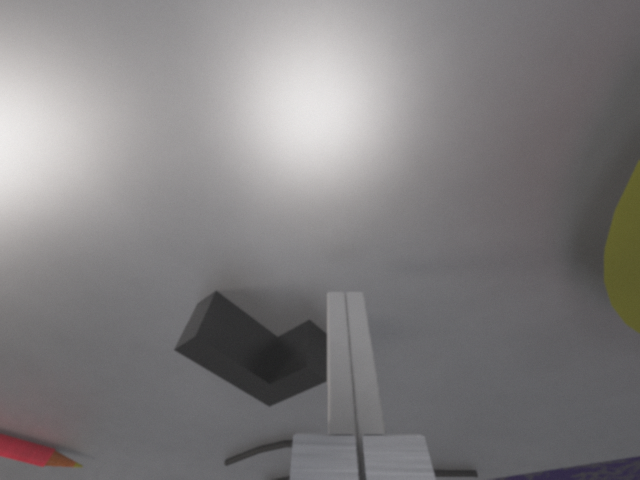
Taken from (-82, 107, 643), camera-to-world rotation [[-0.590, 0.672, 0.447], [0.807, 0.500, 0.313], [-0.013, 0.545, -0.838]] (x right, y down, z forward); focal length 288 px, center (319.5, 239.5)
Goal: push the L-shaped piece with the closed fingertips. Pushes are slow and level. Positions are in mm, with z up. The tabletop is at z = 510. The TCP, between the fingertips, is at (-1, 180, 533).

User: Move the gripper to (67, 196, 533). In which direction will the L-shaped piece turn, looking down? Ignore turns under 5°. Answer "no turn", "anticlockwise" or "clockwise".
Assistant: clockwise

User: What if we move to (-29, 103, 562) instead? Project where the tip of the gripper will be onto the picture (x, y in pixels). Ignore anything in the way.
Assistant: (215, 206)
